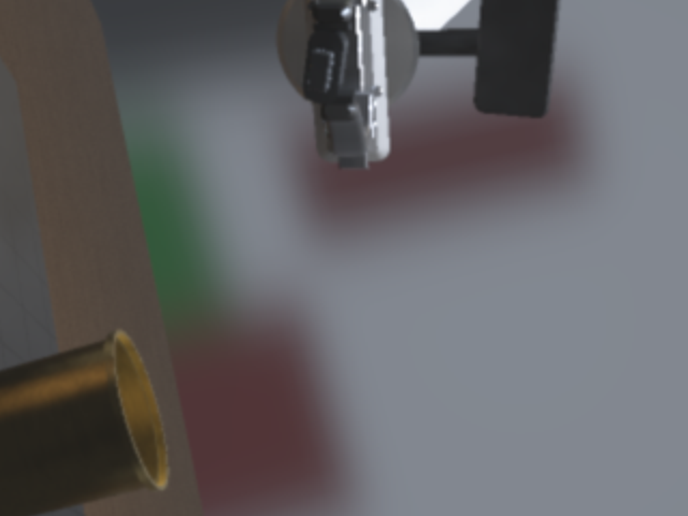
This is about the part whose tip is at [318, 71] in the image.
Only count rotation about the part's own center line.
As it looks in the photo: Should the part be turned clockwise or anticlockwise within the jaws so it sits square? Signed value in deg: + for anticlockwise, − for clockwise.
12
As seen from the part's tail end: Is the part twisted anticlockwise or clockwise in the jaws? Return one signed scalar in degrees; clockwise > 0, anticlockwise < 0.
-12
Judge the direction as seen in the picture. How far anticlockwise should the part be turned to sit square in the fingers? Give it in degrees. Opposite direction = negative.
12
